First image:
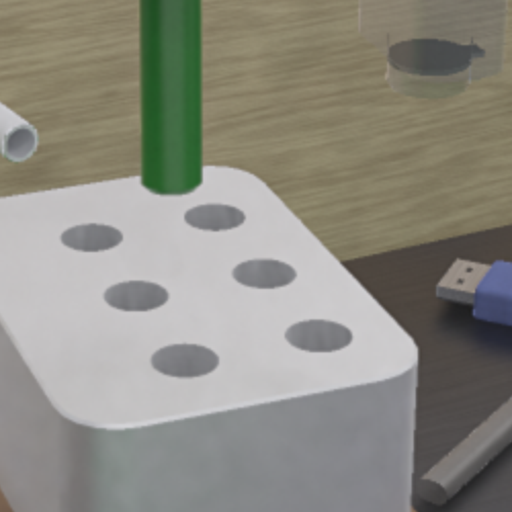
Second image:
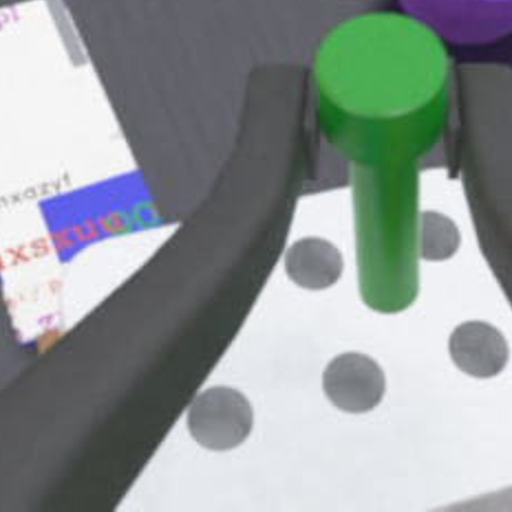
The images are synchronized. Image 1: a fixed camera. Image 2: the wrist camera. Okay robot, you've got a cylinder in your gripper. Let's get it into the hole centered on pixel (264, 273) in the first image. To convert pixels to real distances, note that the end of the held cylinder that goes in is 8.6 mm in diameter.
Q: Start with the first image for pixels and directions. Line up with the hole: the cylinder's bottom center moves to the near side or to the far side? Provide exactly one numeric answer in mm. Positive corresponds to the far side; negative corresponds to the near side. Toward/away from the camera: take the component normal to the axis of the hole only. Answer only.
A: 9.3
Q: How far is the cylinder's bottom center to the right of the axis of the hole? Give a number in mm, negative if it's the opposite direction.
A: -13.1
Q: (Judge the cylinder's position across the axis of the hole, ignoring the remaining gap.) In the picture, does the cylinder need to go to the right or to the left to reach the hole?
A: It needs to go to the right.
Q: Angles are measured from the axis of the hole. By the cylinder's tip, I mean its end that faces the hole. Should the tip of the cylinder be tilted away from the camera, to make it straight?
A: Yes
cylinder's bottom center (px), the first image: [171, 189]
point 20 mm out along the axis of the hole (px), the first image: [266, 146]
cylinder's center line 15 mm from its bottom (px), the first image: [170, 82]
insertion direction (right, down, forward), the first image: [0.01, 0.91, 0.41]
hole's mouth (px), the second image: [313, 263]
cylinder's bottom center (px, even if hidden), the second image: [388, 289]
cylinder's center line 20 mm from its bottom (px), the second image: [386, 208]
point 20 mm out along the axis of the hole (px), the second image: [329, 189]
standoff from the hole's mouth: 17.7 mm
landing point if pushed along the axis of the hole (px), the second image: [370, 350]
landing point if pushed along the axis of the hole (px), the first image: [171, 303]
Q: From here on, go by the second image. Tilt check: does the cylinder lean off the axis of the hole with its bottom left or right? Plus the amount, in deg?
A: 10° right
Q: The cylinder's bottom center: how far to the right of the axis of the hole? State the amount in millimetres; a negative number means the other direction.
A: 11.4
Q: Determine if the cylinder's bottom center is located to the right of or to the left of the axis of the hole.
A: right
